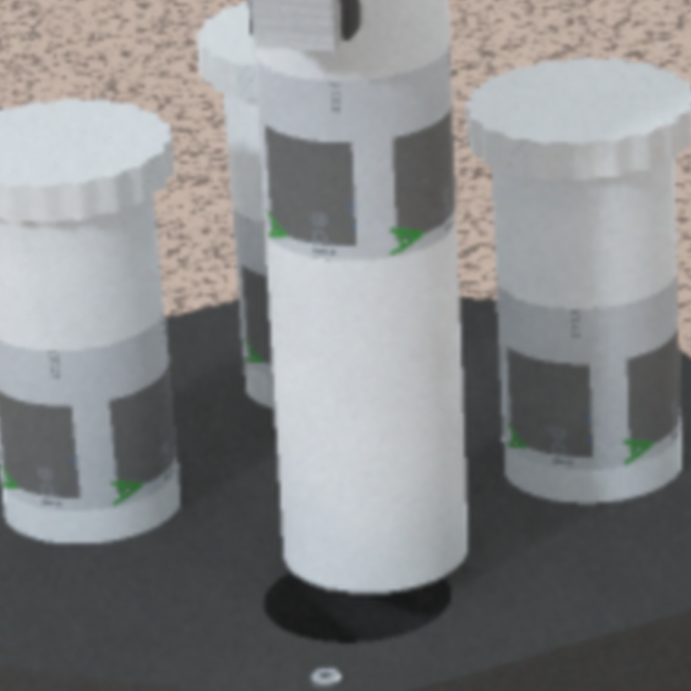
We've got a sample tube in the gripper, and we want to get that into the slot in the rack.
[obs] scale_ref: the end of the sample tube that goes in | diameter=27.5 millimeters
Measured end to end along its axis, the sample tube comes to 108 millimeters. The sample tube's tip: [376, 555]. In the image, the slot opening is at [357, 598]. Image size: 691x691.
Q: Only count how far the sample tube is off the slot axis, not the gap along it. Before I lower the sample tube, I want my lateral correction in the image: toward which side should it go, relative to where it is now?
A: The left.
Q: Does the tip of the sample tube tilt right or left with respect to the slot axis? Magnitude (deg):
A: 1° left
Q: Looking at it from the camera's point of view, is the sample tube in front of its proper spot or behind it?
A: behind
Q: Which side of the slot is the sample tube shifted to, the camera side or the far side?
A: The far side, 8 mm.
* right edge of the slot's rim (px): [451, 591]
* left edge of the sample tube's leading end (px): [293, 559]
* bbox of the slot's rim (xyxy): [263, 554, 451, 642]
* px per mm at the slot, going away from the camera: 3.1
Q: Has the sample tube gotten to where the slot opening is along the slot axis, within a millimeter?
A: no
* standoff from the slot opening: 3 mm
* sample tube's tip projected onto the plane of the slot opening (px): [377, 572]
